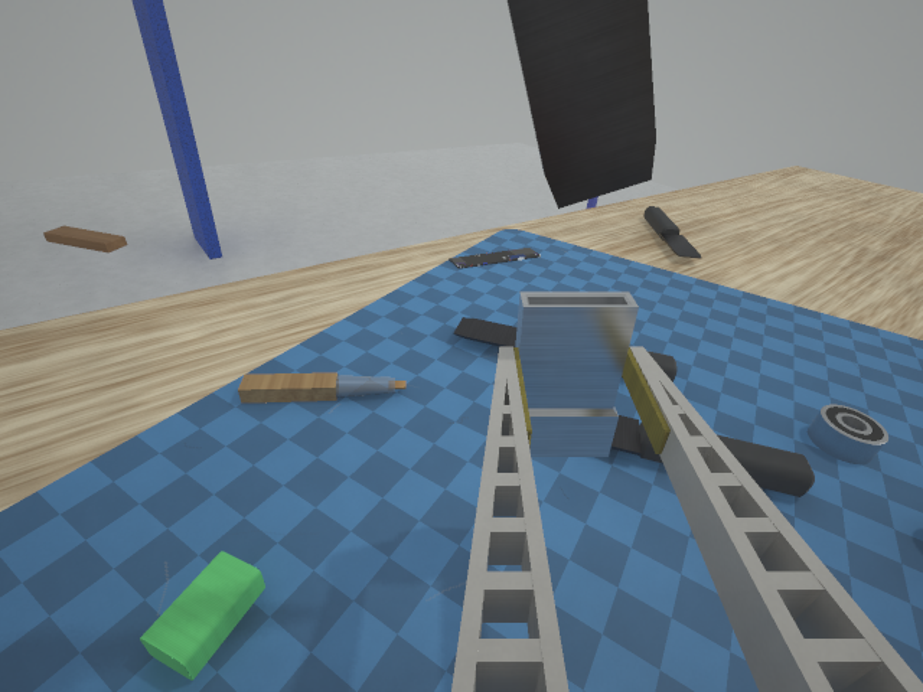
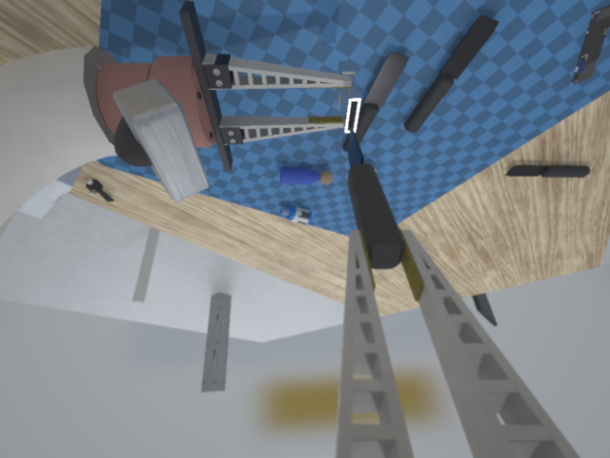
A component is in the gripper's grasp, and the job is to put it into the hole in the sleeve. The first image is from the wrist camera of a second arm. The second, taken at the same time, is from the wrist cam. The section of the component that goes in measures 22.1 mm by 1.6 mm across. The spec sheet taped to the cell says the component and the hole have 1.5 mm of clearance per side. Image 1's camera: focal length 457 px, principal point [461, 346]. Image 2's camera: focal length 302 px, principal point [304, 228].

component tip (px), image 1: [603, 194]
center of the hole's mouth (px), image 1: [577, 299]
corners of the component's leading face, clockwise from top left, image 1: [558, 207], [649, 178], [651, 180], [558, 208]
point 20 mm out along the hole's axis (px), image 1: [590, 223]
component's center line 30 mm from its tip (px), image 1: [580, 30]
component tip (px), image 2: [349, 140]
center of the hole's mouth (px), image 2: [352, 116]
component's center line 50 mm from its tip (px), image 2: [359, 172]
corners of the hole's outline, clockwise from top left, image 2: [351, 101], [357, 101], [353, 130], [347, 130]
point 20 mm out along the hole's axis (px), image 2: [356, 133]
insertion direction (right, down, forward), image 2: [-0.05, -0.82, 0.58]
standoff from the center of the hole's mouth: 29 mm
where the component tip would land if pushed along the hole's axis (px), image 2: [344, 116]
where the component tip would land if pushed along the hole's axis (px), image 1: [583, 311]
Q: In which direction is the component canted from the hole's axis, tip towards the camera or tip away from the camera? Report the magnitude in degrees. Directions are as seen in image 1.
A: away, 9°
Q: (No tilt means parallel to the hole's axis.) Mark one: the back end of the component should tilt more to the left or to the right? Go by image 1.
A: right
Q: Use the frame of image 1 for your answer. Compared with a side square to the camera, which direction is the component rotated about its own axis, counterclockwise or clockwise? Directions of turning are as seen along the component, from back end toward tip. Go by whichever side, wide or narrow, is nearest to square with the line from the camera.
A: counterclockwise
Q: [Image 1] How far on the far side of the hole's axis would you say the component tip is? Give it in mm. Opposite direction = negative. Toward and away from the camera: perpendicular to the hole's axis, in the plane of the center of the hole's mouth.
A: -6
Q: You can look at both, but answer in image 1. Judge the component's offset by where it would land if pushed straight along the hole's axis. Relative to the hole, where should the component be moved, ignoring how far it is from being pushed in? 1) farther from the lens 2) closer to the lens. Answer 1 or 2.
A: 1
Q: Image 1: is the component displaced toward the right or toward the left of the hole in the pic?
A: toward the right
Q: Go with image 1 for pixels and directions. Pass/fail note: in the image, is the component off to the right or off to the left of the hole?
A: Off to the right
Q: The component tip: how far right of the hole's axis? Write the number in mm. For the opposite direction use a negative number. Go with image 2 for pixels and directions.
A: -6
